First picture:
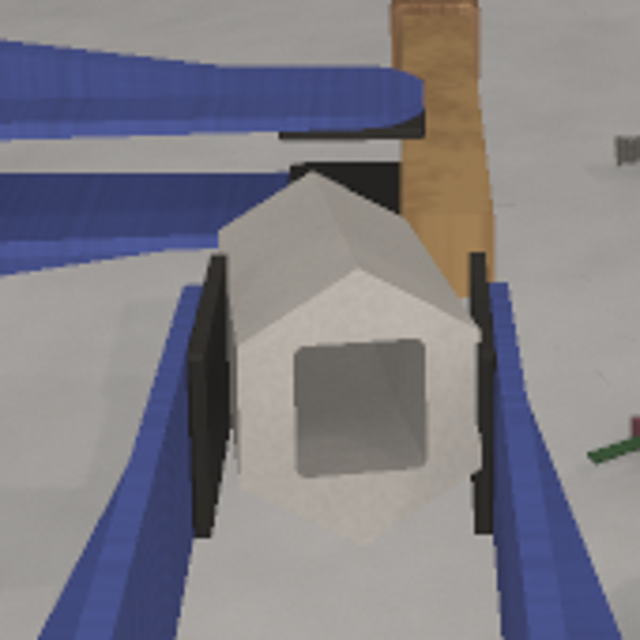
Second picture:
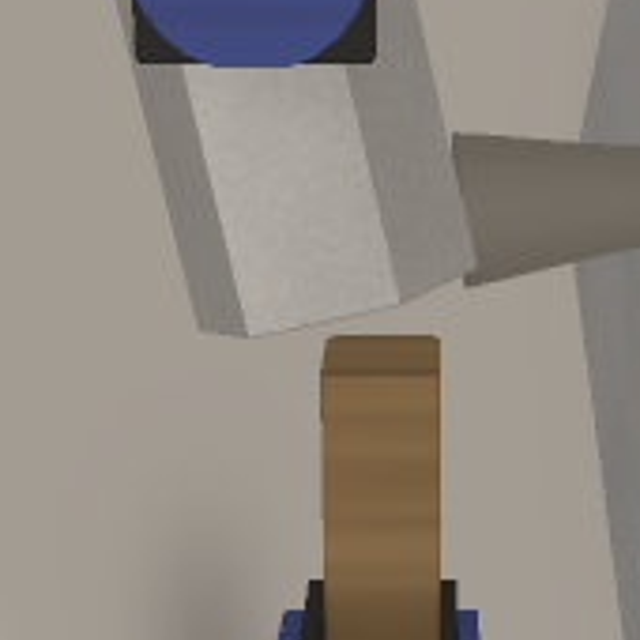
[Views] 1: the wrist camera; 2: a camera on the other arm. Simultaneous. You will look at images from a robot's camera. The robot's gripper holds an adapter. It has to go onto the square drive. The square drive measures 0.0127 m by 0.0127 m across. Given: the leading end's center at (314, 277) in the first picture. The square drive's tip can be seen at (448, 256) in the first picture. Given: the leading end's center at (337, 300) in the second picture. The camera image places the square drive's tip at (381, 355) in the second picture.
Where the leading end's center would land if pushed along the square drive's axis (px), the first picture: (318, 235)
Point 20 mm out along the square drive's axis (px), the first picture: (452, 332)
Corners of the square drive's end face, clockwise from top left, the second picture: (327, 335), (439, 335), (440, 376), (319, 376)
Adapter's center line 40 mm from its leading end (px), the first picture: (350, 377)
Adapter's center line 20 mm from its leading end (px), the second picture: (288, 98)
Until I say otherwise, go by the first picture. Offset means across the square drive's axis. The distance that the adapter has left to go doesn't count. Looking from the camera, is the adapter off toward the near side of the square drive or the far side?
Near side
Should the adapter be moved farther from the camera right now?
Yes
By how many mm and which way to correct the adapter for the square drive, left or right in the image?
17.7 mm right
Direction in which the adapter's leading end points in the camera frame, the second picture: [0.23, 0.97, 0.10]
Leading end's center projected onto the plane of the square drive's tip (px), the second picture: (339, 417)
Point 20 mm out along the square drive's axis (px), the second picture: (380, 177)
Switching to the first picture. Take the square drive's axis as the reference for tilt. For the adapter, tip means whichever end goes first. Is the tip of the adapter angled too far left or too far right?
Too far left
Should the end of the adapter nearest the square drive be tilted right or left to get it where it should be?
right
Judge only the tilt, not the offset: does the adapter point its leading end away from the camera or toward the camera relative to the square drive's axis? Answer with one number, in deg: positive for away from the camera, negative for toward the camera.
13
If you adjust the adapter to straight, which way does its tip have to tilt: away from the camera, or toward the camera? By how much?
Toward the camera, 13 degrees
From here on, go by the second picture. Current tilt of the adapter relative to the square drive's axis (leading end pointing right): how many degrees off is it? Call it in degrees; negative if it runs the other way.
13
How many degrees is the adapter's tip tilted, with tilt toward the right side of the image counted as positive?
13°
